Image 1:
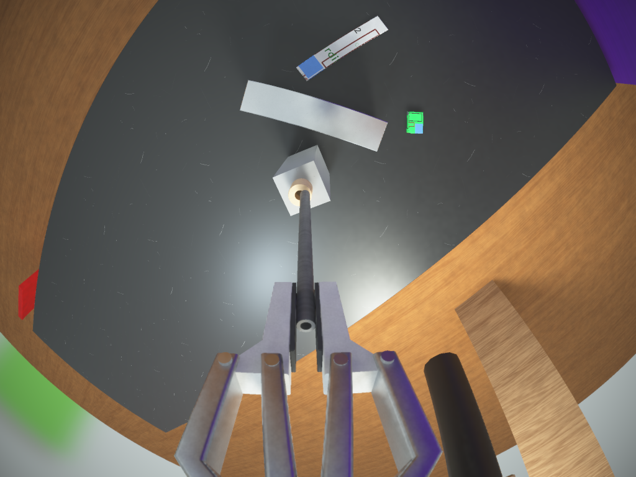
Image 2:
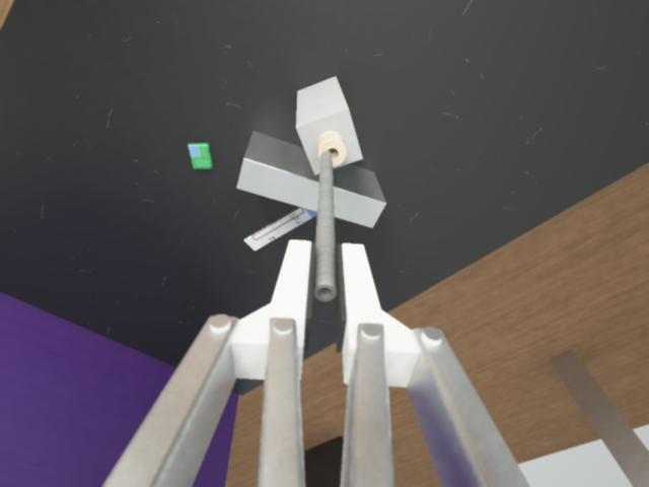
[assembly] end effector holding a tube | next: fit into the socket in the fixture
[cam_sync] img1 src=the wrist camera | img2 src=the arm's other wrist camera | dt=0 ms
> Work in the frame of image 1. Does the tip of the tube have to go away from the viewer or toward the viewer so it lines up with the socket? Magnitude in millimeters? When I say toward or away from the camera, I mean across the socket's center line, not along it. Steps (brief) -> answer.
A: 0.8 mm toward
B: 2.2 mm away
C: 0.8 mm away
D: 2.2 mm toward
Image 1: tip at [304, 194], socket at [299, 195]
Image 2: tip at [326, 156], socket at [332, 153]
Let g be the gap along the axis, d the offset away from image 1's camera, and s the offset to the right in image 1
s ≈ 3.7 mm
In image 1 it looks -1.7 mm out along the axis: 0.31 g + 0.95 d - 0.02 s = -1.7
In image 2 it looks 0.7 mm out along the axis: 0.39 g - 0.8 d - 0.46 s = 0.7
Solving: g = 1.6 mm, d = -2.2 mm
Final answer: B

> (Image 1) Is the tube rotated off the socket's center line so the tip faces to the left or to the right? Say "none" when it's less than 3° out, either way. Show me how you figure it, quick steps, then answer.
Tip at [304, 194]
50 mm back along its center line: [305, 223]
If it were straight, that would be at [299, 218]
The difference has a component of 7.0 px to the right
At about 1.6 px/mm, that's 7.0 / 1.6 = 4.4 mm
Its back end leans asin(4.4 / 50) = 5° that way, so its tip points to the left
Final answer: Left

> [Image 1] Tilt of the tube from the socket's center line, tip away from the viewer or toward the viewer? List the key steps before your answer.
Tip at [304, 194]
50 mm back along its center line: [305, 223]
If it were straight, that would be at [299, 218]
The difference has a component of 4.4 px away from the viewer
At about 1.47 px/mm, that's 4.4 / 1.47 = 3.0 mm
Its back end leans asin(3.0 / 50) = 3° that way, so its tip points toward the viewer
Final answer: Toward
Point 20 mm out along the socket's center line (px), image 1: [297, 203]
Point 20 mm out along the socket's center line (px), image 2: [335, 166]
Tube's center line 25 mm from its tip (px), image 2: [326, 169]
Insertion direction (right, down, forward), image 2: [-0.06, -0.61, 0.79]
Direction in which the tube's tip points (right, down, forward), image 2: [0.01, -0.55, 0.84]
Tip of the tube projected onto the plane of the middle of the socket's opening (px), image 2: [326, 155]
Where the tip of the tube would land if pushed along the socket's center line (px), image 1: [305, 193]
